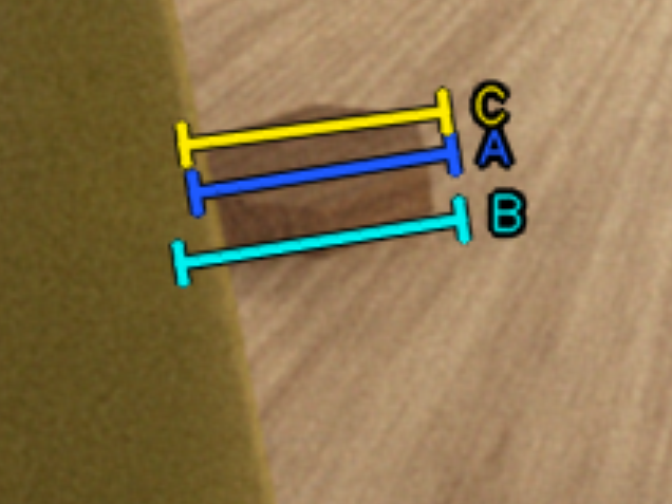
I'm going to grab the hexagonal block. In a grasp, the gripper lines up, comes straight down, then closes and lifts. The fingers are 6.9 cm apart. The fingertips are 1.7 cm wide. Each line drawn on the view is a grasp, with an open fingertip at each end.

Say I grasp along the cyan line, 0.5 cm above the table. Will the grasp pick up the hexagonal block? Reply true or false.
false
